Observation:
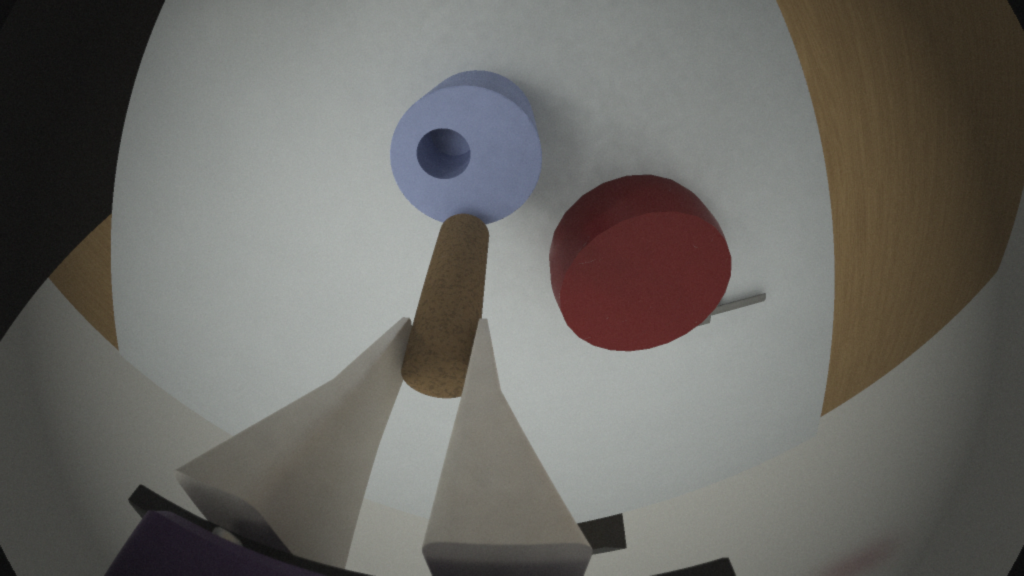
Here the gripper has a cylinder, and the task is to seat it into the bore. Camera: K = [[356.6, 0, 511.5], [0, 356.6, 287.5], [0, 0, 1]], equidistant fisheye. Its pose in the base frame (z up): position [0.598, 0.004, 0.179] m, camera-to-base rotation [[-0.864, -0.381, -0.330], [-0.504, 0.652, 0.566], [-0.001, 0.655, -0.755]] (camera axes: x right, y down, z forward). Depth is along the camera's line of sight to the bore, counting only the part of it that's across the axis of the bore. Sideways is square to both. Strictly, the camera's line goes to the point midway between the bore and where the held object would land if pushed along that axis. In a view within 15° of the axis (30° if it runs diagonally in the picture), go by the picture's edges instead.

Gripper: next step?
Shift the cylinder 20.3 mm to the left and 33.6 mm toward the viewer. Then slide it straight in.
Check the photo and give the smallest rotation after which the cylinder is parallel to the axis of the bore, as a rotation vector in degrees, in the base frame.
[0, 0, 0]
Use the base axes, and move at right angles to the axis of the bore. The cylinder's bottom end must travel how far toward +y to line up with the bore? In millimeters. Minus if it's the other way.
-29.6
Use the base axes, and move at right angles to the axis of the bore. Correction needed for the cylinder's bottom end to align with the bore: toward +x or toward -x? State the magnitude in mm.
25.8 mm +x
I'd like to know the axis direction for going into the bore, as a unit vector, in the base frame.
[0.00, 0.00, -1.00]
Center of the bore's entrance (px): (443, 154)
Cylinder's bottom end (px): (464, 235)
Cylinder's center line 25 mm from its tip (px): (457, 267)
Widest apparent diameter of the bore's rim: 54 px
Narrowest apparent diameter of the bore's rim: 50 px
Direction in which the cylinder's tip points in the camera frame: [0.00, -0.66, 0.76]
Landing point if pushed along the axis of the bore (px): (465, 228)
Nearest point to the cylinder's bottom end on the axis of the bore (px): (440, 159)
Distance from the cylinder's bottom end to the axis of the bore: 39.3 mm
